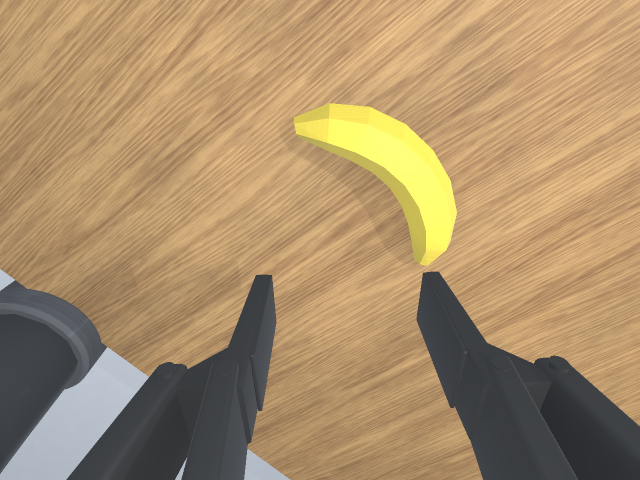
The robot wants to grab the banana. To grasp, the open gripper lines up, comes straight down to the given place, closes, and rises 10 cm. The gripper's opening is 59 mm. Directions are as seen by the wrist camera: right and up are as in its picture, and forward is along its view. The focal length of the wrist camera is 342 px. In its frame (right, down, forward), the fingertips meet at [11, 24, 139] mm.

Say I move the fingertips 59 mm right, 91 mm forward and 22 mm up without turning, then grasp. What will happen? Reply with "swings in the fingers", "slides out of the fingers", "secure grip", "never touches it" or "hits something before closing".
secure grip

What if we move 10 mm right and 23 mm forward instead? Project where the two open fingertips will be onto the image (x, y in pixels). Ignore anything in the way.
[301, 290] and [426, 288]

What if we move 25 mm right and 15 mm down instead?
[334, 336] and [479, 333]

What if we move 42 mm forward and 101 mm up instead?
[284, 94] and [396, 92]

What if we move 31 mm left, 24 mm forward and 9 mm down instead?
[216, 308] and [339, 306]

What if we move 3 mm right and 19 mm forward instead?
[286, 291] and [413, 289]

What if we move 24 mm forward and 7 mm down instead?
[281, 304] and [404, 302]

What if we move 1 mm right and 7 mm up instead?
[277, 281] and [422, 279]

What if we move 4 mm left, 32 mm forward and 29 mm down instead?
[274, 345] and [392, 343]
